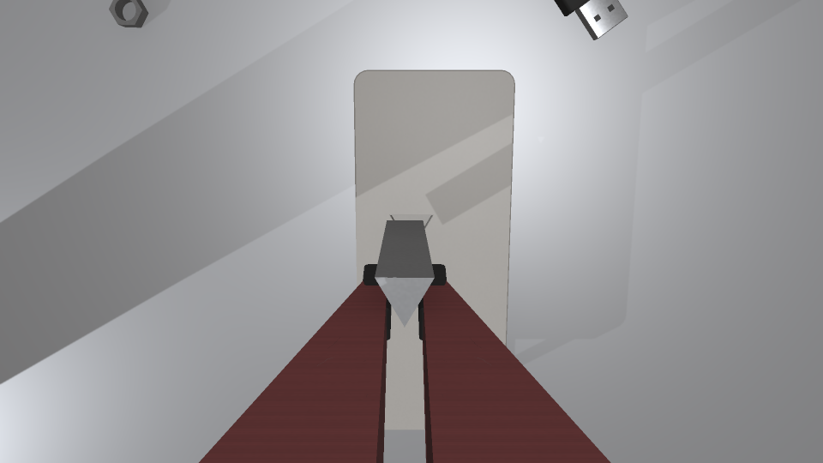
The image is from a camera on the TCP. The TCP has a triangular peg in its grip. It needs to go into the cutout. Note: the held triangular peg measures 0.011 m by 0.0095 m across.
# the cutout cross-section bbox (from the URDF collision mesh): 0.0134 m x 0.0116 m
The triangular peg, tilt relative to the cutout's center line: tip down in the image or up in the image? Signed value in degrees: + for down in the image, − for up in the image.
0

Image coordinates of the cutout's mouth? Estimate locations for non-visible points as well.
[411, 227]

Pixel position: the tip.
[404, 230]

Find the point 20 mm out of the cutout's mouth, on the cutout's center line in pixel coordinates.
[412, 239]

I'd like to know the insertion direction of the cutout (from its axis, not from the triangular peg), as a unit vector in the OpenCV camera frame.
[0.00, -0.17, 0.98]

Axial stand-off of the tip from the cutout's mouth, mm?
Unclear when looking along the axis: about 1 to 20 mm. A look from the side would help.

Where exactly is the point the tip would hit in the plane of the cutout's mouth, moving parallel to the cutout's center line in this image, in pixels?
[404, 227]
